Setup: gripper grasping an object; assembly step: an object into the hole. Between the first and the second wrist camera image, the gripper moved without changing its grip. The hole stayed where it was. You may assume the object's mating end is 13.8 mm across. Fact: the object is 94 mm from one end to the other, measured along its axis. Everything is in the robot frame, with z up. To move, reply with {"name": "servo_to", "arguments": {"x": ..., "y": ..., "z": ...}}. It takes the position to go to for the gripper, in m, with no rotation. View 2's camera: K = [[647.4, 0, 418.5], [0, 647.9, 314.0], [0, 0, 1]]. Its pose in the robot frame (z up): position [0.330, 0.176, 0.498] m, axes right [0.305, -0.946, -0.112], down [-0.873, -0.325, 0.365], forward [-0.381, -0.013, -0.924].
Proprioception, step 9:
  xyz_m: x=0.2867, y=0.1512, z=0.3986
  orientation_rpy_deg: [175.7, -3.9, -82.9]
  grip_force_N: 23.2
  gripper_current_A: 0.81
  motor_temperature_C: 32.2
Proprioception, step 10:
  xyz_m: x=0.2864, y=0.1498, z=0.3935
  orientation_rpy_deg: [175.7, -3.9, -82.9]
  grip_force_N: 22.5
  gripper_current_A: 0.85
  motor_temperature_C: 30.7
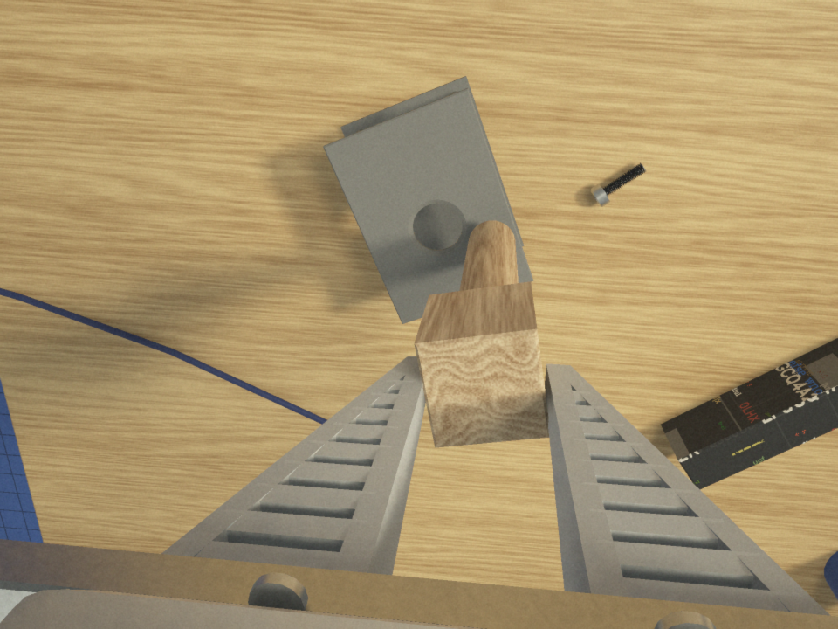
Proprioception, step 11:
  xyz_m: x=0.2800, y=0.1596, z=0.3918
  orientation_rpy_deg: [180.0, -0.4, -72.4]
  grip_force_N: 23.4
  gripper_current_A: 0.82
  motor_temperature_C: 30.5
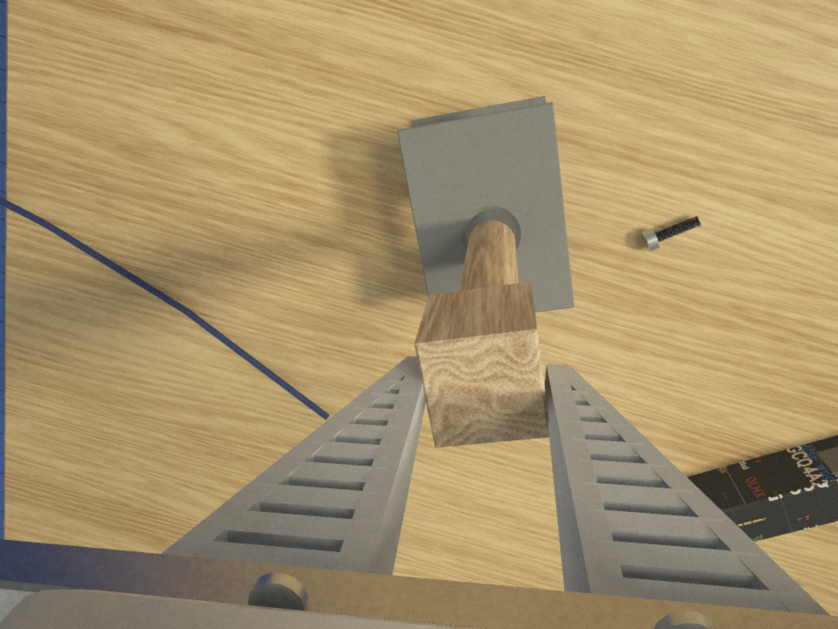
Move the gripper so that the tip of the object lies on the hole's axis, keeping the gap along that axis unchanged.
{"name": "servo_to", "arguments": {"x": 0.2805, "y": 0.1601, "z": 0.3918}}
